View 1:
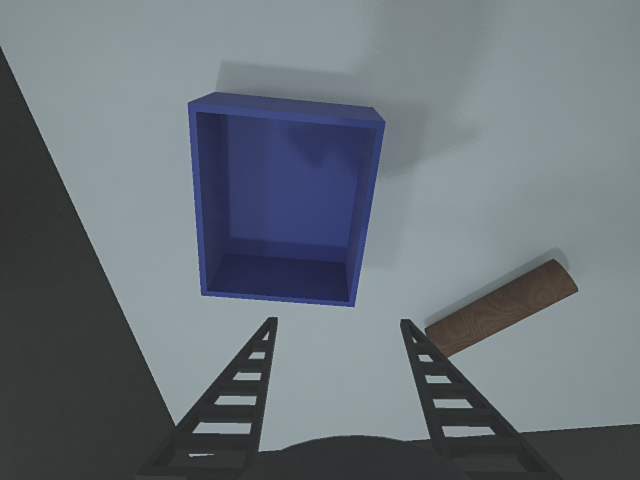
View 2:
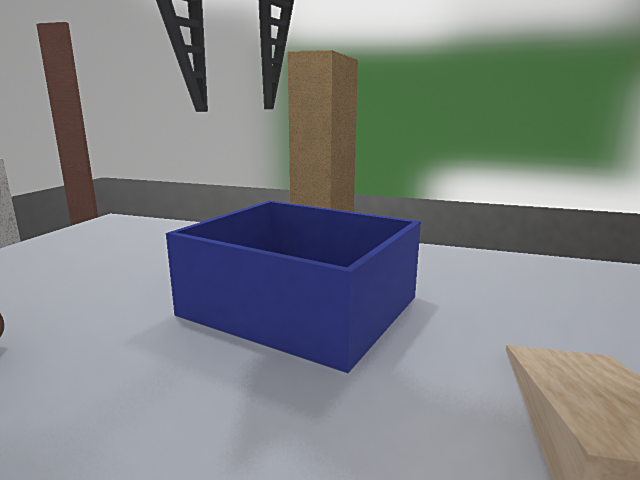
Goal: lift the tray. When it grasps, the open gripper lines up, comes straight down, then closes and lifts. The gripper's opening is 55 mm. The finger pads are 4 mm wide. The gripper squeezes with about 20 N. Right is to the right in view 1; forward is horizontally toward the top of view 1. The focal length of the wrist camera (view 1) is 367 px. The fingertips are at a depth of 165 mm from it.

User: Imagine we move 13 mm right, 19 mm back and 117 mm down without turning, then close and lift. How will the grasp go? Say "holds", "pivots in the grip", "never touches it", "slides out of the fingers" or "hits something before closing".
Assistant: holds

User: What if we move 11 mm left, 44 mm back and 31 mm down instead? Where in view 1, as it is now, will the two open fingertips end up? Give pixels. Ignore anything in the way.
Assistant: (268, 345) and (363, 346)

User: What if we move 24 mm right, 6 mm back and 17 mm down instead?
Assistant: (331, 307) and (441, 309)

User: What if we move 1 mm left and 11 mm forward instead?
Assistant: (275, 300) and (401, 302)

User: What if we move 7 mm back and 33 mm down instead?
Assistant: (284, 290) and (387, 292)
